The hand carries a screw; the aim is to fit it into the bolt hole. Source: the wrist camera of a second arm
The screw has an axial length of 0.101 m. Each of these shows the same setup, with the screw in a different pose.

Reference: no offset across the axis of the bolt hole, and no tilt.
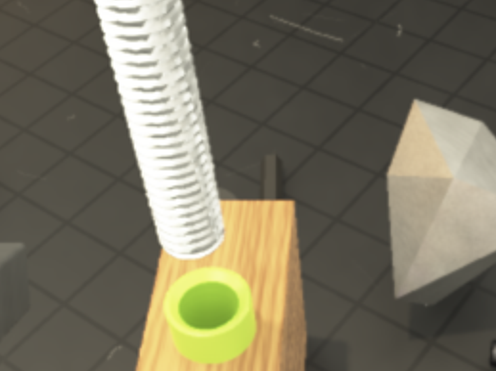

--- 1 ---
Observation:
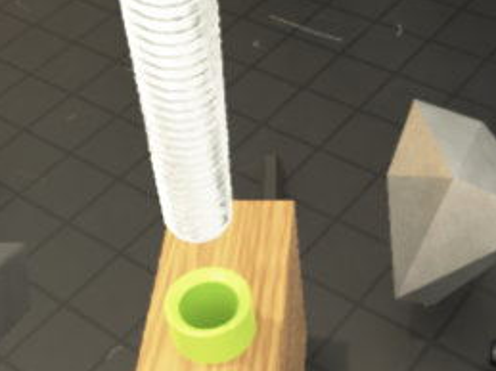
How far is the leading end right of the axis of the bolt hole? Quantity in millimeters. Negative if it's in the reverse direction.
2

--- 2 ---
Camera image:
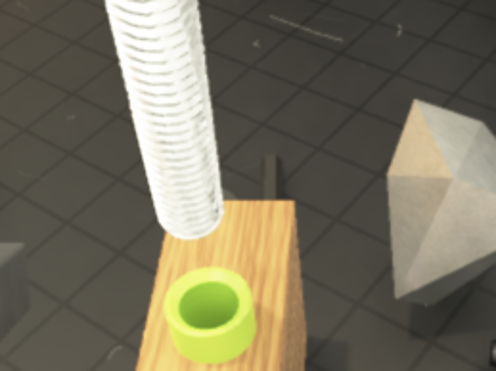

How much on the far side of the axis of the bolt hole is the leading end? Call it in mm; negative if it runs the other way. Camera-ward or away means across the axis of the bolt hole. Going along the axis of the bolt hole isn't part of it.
5

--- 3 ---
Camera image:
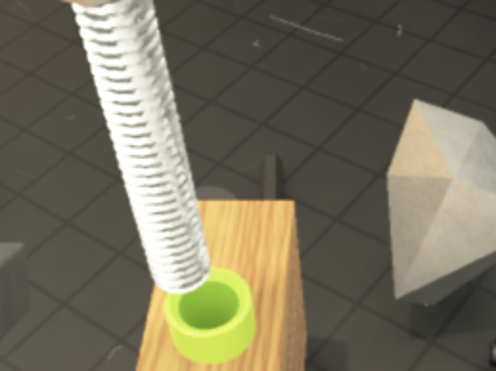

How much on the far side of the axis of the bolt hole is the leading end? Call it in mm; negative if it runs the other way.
9

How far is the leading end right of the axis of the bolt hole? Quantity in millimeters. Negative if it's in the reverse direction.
-5

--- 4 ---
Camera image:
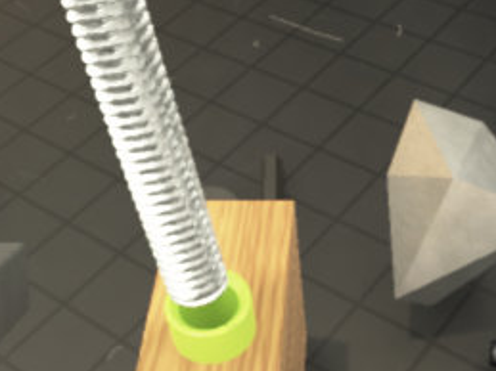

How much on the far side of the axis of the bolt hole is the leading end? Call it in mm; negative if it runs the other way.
-2

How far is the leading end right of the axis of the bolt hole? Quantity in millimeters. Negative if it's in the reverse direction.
-1
